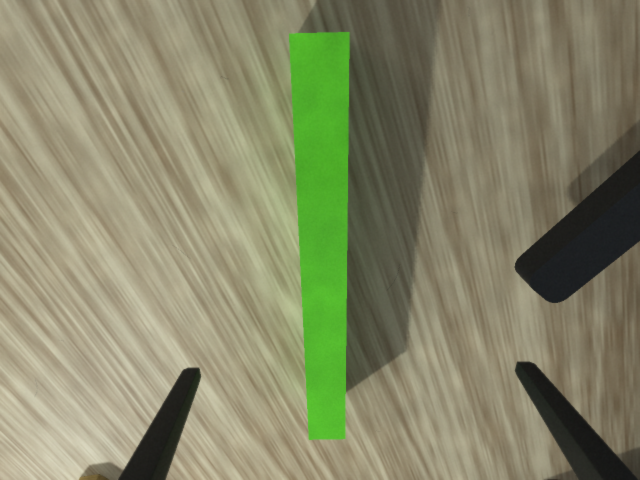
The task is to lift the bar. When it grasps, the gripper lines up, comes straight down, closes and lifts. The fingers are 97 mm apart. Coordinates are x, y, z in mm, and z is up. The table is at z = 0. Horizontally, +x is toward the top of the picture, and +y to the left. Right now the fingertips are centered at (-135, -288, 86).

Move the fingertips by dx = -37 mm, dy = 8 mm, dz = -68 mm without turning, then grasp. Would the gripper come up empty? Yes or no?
No

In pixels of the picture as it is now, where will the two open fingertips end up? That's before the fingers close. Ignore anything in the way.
(231, 329) and (420, 326)
